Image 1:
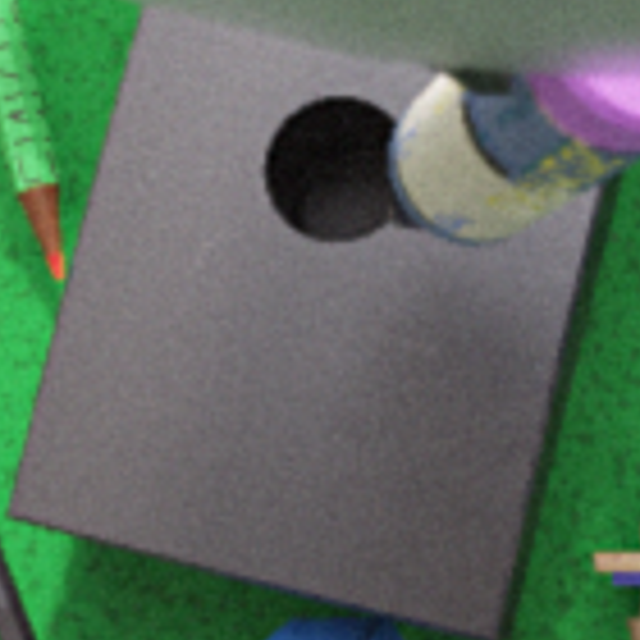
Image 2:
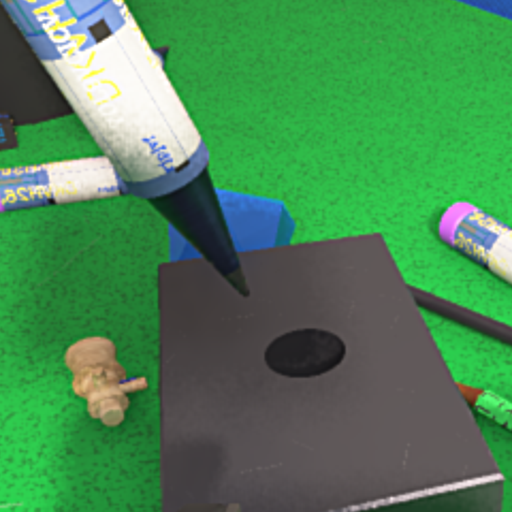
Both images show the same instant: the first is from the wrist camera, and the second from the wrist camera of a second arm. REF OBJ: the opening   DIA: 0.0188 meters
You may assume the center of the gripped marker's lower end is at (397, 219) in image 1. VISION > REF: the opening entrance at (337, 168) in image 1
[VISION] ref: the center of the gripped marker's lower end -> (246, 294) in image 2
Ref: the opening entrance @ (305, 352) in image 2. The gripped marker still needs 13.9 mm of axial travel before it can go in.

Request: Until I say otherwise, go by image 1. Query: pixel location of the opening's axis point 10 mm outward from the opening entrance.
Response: (326, 152)
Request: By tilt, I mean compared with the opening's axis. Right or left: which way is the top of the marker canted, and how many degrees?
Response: Right, 19 degrees
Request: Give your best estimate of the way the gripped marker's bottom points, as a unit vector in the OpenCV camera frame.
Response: [-0.34, 0.14, 0.93]
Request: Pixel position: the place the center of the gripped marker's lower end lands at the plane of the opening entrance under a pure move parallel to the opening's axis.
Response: (409, 239)
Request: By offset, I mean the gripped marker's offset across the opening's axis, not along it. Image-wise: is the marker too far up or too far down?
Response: Too far down
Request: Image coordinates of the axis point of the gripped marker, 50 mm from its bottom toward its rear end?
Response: (512, 132)
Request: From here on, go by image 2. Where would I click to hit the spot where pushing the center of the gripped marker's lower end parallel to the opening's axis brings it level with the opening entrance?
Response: (254, 344)
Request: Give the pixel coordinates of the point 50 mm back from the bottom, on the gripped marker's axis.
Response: (125, 100)
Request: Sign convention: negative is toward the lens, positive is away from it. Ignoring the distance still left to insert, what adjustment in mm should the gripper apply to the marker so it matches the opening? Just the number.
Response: -6
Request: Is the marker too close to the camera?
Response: No.
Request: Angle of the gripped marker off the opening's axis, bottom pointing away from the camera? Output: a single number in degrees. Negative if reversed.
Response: 6
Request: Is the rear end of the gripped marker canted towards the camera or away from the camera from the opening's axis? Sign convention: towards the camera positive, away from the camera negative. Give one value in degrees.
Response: 6
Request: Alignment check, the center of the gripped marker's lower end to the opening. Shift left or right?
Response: right
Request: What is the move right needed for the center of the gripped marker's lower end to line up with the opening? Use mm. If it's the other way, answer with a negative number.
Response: 11
